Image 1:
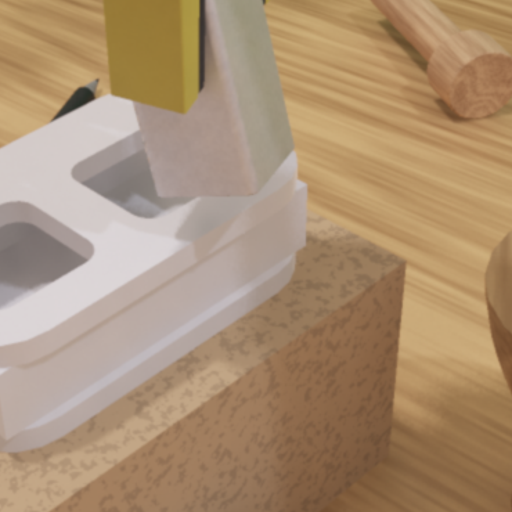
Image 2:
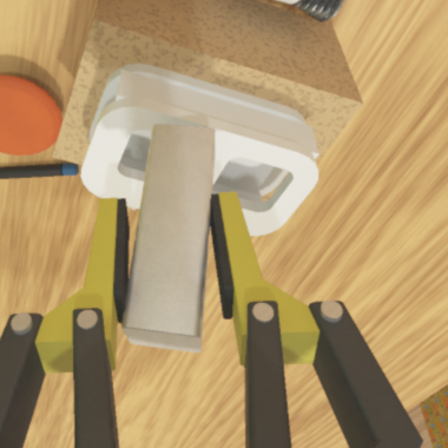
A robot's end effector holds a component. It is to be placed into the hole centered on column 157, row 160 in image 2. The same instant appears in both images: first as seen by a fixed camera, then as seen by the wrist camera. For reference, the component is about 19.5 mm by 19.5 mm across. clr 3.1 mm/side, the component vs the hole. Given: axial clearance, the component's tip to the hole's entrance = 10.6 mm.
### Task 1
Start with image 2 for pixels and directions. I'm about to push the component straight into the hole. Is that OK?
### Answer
No. Swing the component's back end 4 deg right and 15 deg to the near side, pivoting on its leading end. Turn it 22 deg clockwise, as seen from its back end. Shift the component 8.9 mm left and 20.3 mm to the far side. Then push it straight in.
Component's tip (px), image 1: (226, 172)
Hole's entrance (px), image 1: (153, 169)
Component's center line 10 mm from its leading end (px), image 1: (214, 120)
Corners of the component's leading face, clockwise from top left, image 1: (199, 150), (298, 145), (257, 196), (154, 198)
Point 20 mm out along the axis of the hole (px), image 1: (148, 79)
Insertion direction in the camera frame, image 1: [0.09, 0.81, 0.58]
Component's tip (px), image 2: (184, 141)
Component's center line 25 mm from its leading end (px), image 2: (176, 214)
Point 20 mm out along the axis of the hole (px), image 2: (154, 203)
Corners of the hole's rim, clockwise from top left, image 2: (134, 126), (204, 146), (178, 191), (114, 173)
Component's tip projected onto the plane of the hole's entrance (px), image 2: (185, 119)
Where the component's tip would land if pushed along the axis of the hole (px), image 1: (227, 220)
